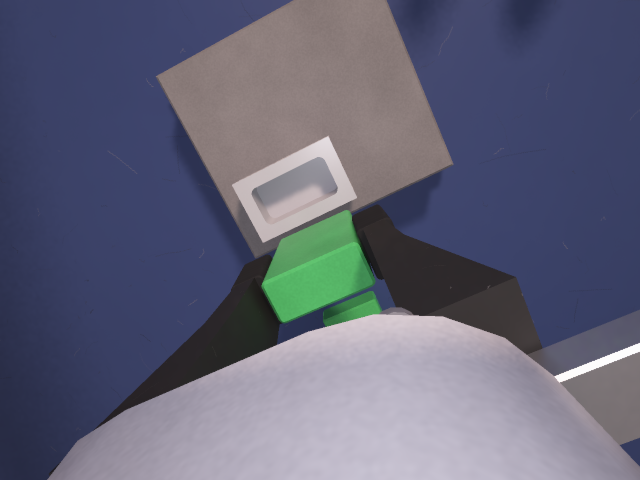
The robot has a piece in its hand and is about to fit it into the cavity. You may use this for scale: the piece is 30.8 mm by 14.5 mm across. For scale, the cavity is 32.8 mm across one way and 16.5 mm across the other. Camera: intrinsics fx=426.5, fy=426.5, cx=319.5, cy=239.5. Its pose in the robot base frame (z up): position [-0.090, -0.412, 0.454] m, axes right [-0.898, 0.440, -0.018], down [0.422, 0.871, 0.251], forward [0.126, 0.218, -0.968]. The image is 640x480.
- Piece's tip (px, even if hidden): (320, 240)
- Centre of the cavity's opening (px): (294, 191)
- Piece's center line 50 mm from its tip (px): (318, 284)
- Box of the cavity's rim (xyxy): [249, 154, 340, 226]
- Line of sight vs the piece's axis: 15°
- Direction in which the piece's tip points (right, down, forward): [0.02, -0.25, 0.97]
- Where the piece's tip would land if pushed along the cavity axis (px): (321, 236)
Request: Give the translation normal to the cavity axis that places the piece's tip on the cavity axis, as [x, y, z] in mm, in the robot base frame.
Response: [1.3, -21.7, 0.0]
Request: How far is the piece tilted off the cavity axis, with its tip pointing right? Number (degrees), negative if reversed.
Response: 0
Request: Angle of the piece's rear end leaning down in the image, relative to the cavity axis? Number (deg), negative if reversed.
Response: 0
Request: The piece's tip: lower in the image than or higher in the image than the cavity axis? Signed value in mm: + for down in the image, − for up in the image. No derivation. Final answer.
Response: 19
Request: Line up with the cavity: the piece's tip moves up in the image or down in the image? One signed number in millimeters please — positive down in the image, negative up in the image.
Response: -19
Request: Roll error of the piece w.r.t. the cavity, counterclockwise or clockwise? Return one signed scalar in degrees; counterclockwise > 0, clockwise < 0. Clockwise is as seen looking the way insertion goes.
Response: -1
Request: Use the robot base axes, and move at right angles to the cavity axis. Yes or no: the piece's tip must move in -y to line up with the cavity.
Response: Yes
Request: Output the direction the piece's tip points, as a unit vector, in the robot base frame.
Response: [0.00, 0.00, -1.00]
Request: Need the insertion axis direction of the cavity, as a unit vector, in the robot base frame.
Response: [0.00, 0.00, -1.00]
